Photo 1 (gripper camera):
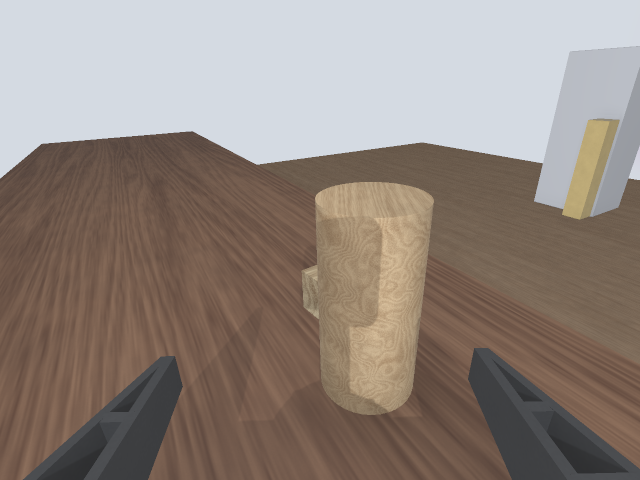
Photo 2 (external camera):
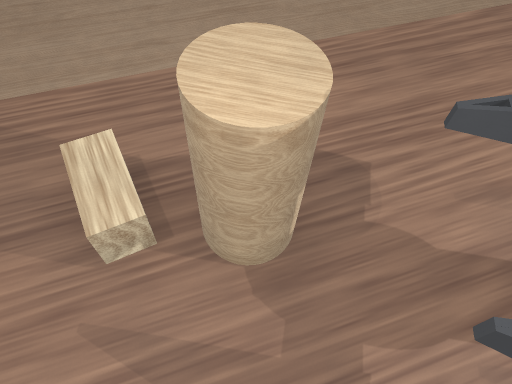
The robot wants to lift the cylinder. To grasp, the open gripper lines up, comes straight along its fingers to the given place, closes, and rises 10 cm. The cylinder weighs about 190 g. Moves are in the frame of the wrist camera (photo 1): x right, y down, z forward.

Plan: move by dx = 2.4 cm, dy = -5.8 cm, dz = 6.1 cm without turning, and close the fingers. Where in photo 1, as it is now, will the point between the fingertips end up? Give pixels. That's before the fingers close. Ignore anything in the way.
(372, 201)

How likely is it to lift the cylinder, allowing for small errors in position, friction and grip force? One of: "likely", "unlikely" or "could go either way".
likely
